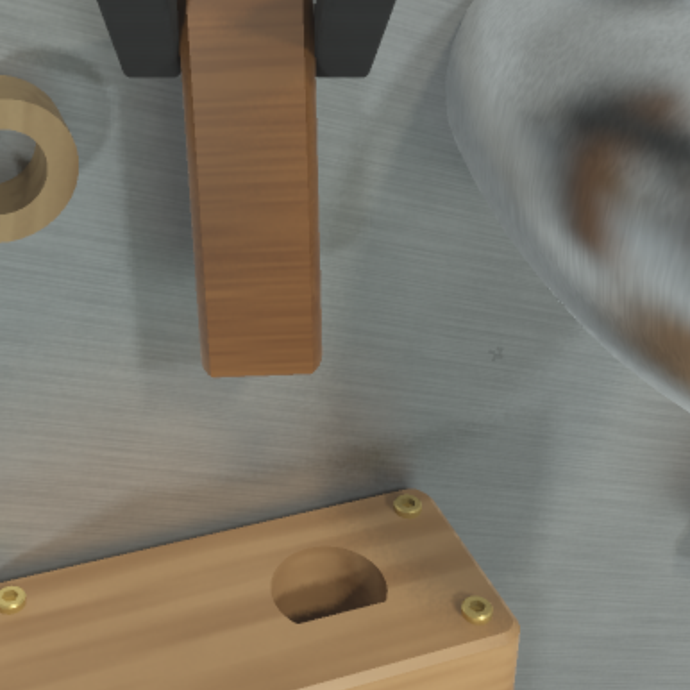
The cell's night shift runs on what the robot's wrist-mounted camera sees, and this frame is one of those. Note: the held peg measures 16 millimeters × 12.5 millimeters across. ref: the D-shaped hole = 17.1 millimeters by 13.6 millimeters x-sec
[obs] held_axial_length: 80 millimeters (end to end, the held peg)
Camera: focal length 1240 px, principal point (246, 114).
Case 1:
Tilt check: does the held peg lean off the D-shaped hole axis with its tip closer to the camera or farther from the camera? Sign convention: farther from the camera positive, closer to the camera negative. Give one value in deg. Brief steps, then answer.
If it were straight, the held peg would be seen about 56° from end-on
It's seen about 56° from end-on
Its back end leans 56 - 56 = 0°
Answer: 0
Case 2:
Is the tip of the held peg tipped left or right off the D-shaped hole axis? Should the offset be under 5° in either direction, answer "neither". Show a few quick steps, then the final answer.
Tip at (261, 358)
30 mm back along its center line: (252, 150)
If it were straight, that would be at (262, 150)
The difference has a component of 10.7 px left
At about 8.19 px/mm, that's 10.7 / 8.19 = 1.3 mm
Its back end leans asin(1.3 / 30) = 2° that way, so its tip points right
Answer: neither
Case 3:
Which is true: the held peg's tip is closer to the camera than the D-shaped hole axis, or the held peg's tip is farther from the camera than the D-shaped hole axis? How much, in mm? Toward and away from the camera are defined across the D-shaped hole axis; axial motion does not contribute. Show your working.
Tip at (261, 358), D-shaped hole at (328, 587)
Gap along the axis ≈ 41.2 mm
Pushed straight in, it lands at (260, 599)
Its miss has a component of 14.5 px closer to the camera
Scale that way ≈ 5.12 px/mm
Offset = 14.5 / 5.12 = 2.8 mm
Answer: 2.8 mm closer
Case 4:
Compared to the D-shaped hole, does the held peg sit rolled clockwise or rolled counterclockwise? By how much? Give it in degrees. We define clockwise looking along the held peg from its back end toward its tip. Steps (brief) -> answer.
Across its tip, its midline runs from (205, 360) to (318, 356)
Matched to the D-shaped hole, that would run from (207, 370) to (314, 346)
So it's rolled about 18° clockwise
Answer: 18° clockwise
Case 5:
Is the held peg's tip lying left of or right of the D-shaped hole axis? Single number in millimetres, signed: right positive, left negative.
-9.9
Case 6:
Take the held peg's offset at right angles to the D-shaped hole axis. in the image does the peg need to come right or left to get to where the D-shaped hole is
right
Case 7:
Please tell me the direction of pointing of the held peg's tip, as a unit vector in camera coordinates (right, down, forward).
[0.04, 0.92, 0.39]
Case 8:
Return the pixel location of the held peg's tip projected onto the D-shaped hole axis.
(336, 348)
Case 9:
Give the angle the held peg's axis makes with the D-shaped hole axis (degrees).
2
